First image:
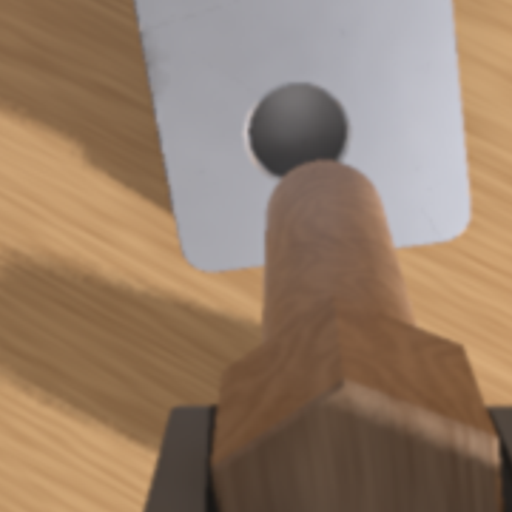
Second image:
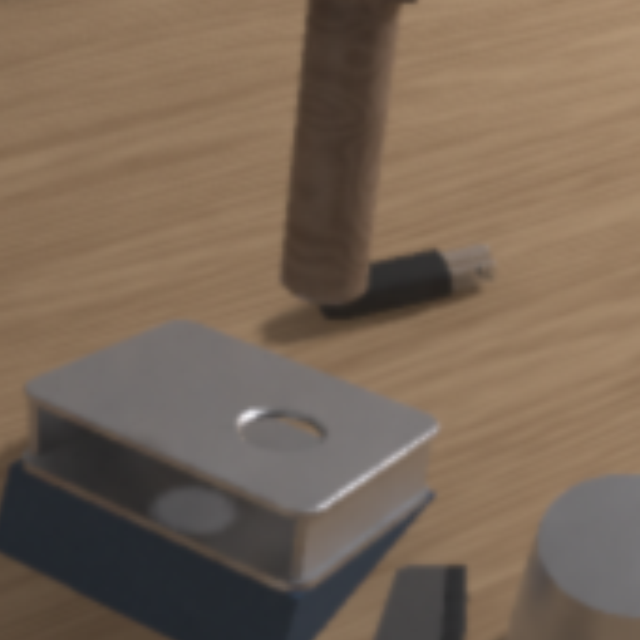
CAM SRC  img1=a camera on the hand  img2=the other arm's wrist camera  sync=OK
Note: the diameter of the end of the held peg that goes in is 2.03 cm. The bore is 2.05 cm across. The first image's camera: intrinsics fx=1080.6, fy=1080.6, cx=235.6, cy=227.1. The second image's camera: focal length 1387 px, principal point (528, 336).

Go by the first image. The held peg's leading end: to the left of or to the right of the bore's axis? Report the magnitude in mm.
3.7 mm right
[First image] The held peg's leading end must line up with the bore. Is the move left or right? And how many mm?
3.7 mm left
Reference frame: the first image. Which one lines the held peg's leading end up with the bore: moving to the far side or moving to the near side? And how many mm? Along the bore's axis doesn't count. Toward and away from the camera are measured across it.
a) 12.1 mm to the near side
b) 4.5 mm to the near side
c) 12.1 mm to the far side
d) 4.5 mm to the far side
b
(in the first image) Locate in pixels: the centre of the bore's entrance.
(297, 134)
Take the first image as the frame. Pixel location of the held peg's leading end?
(324, 213)
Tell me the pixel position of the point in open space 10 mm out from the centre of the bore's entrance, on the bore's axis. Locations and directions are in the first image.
(298, 147)
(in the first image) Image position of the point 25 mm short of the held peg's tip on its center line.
(330, 266)
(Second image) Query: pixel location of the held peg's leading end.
(322, 290)
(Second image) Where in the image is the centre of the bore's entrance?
(282, 429)
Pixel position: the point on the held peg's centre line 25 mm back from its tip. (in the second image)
(333, 190)
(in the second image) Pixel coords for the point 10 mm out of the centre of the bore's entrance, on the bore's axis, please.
(285, 393)
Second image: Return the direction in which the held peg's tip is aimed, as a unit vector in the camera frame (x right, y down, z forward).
[-0.16, 0.90, 0.40]
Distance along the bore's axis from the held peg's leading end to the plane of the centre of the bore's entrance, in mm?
37.7 mm
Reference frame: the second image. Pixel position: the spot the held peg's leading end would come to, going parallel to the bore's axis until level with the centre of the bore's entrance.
(306, 431)
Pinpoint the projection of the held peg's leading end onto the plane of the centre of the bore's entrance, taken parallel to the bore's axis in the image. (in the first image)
(317, 154)
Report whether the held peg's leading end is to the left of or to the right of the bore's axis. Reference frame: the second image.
Right
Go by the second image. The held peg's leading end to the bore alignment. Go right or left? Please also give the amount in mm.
5.8 mm left
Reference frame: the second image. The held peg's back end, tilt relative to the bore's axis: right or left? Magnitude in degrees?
0°
